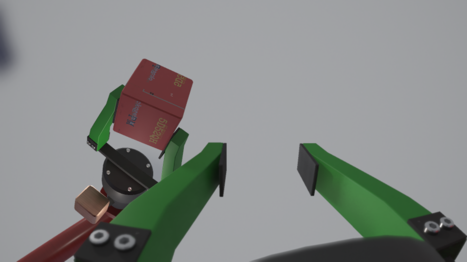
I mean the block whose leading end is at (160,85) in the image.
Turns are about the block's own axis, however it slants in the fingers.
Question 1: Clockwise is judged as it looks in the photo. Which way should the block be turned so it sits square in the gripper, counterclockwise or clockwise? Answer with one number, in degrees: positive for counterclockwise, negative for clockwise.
-19

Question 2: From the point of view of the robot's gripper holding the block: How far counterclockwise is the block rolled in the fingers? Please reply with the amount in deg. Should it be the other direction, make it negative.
-19

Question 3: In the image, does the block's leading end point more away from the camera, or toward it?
toward

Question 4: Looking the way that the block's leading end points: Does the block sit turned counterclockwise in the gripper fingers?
no
